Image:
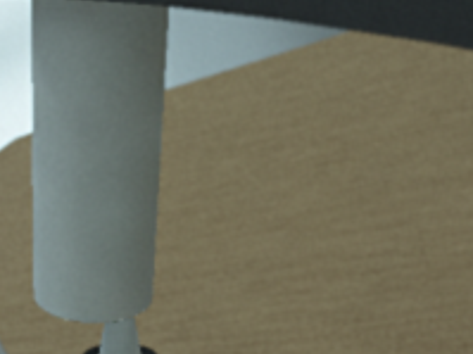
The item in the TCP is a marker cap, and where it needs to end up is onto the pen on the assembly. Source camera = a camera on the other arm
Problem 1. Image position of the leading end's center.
(93, 296)

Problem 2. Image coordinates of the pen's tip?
(120, 307)

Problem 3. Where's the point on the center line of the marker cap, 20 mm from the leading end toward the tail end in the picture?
(96, 151)

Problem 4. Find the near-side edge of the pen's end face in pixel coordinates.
(120, 311)

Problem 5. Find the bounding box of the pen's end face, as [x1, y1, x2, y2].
[107, 303, 132, 311]

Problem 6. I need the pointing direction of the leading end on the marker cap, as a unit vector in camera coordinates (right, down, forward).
[-0.04, 0.85, 0.52]

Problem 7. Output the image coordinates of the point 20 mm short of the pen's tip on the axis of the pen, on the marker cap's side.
(120, 156)

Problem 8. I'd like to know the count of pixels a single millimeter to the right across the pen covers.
7.4

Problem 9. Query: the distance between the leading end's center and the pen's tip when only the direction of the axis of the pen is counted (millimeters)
1.3

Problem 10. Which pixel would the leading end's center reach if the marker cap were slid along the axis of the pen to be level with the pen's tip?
(93, 306)

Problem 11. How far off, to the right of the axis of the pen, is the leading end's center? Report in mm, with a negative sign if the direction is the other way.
-3.6

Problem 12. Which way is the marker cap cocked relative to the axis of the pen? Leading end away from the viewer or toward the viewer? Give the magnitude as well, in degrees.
9° away

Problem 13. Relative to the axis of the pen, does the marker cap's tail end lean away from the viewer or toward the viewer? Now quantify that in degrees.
9° toward

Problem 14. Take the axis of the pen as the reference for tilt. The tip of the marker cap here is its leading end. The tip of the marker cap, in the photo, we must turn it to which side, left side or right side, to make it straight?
right

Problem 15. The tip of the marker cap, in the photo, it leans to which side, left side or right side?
left

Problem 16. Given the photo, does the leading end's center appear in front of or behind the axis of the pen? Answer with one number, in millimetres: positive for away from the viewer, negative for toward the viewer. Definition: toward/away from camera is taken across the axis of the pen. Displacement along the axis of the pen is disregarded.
0.5

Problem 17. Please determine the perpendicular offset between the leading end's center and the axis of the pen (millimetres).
3.6
